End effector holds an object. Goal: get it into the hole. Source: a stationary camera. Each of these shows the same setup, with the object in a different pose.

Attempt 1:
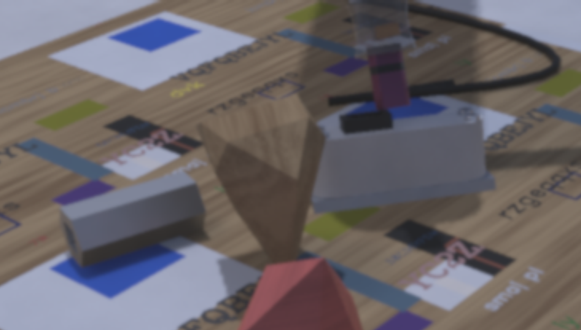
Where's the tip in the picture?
(394, 107)

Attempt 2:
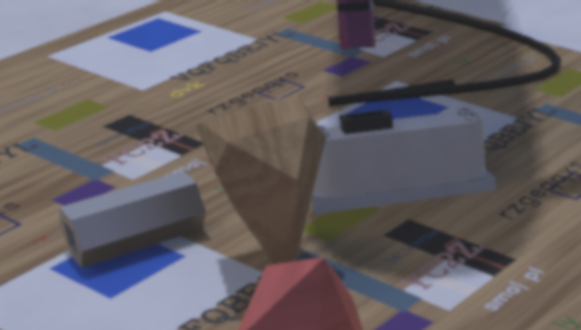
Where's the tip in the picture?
(359, 48)

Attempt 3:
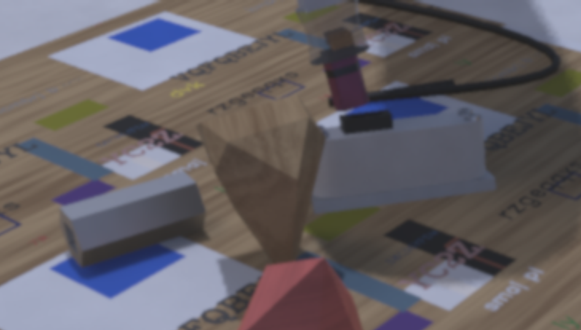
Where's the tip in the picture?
(353, 107)

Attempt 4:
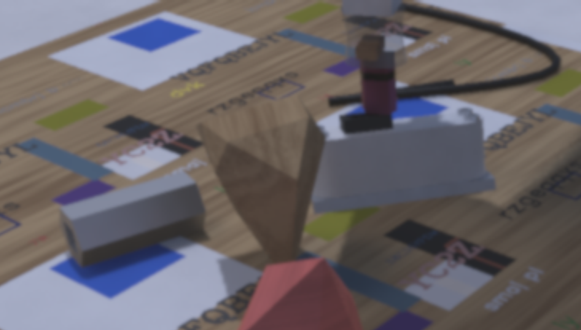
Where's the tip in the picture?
(378, 111)

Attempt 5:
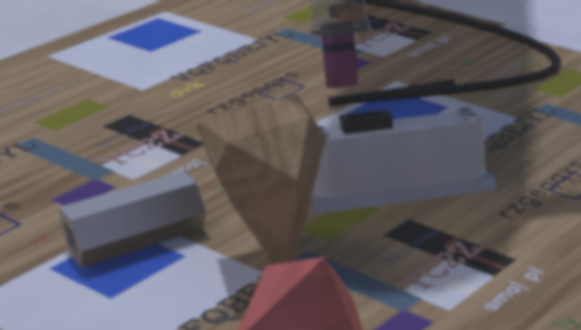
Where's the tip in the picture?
(344, 86)

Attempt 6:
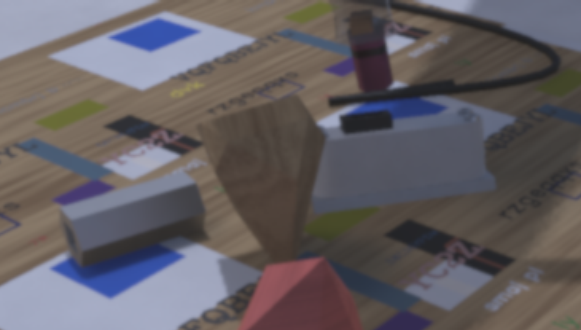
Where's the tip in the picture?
(376, 88)

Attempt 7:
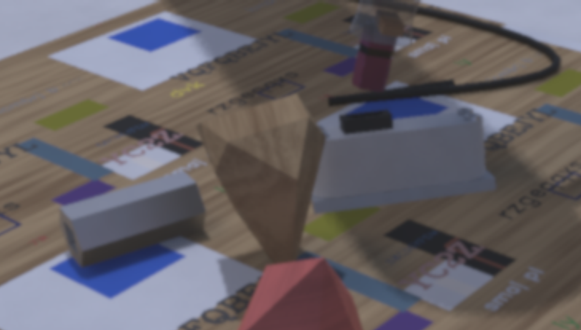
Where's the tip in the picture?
(369, 88)

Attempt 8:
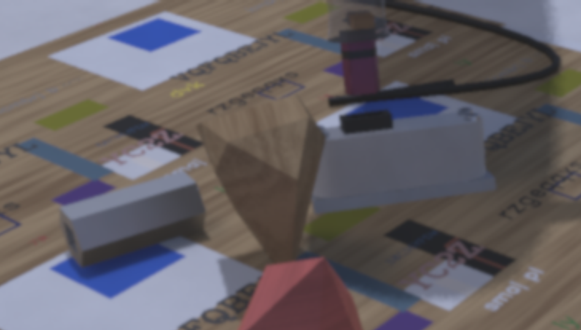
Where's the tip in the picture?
(363, 93)
